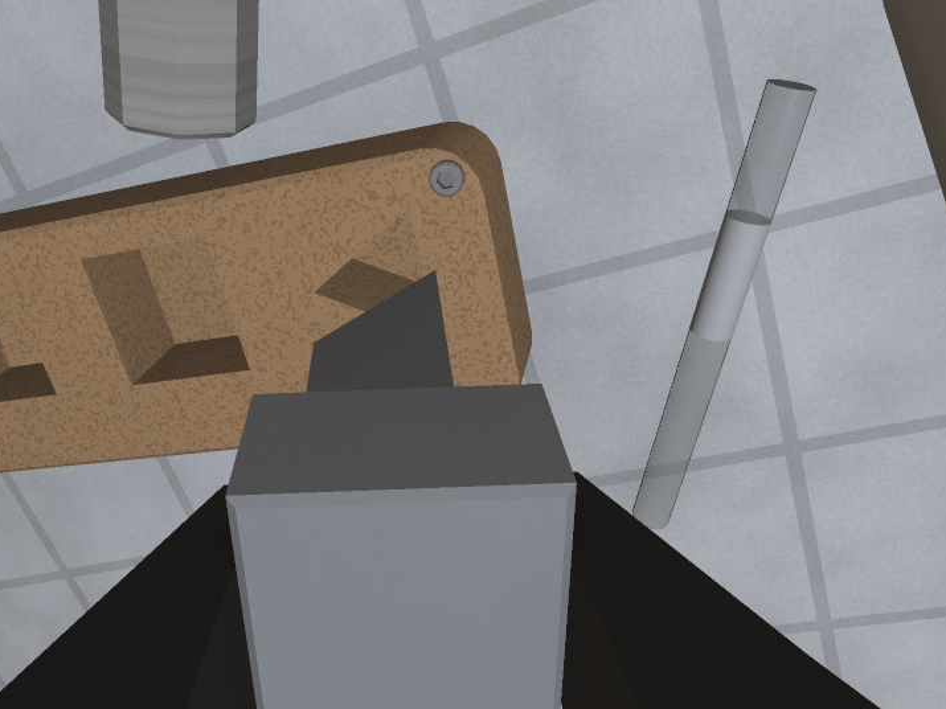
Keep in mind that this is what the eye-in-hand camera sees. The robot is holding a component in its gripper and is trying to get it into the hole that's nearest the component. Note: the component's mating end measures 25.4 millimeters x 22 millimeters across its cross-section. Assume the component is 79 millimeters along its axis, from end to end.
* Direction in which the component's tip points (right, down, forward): [-0.02, -0.50, 0.87]
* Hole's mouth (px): (386, 281)
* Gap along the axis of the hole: 16.1 mm
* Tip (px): (395, 339)

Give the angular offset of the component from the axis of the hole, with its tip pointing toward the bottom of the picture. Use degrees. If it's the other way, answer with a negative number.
2

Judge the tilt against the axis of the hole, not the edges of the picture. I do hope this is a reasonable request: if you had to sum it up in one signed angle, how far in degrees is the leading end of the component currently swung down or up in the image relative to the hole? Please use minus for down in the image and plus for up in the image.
-2°
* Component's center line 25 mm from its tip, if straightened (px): (358, 404)

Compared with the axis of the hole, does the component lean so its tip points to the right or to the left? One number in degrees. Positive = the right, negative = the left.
-14

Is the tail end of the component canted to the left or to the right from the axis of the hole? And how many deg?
14° right

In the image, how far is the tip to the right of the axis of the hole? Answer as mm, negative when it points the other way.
5.6

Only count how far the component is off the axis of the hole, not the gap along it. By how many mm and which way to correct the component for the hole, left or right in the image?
5.6 mm left
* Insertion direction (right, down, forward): [0.23, -0.51, 0.83]
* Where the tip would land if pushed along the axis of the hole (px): (414, 306)

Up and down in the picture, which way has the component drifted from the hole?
Down

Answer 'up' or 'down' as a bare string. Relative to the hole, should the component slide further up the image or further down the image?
up

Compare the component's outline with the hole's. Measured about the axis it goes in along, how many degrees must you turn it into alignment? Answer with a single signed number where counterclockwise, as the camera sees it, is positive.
+12 degrees

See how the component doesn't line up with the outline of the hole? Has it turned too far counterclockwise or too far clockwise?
clockwise
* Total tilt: 14°
